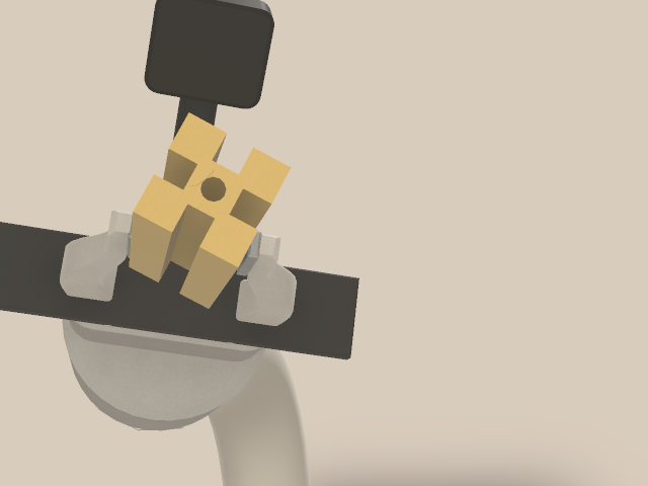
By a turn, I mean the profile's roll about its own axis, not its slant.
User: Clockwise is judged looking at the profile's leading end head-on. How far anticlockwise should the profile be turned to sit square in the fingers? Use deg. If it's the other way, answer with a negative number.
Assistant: +19.4
